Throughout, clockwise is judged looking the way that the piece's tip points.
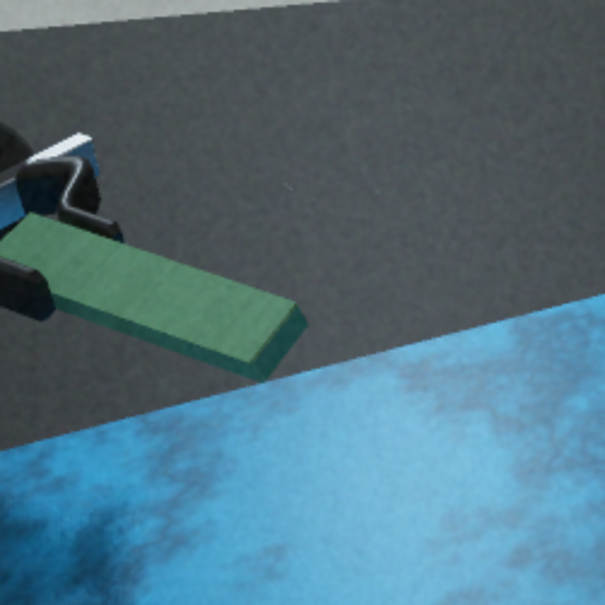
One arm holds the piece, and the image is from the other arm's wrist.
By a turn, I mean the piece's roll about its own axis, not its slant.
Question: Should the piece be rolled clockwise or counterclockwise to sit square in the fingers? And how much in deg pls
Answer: 19° counterclockwise
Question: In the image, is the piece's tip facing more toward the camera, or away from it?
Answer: Toward
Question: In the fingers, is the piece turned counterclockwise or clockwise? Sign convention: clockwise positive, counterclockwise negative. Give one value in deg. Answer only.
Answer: 19
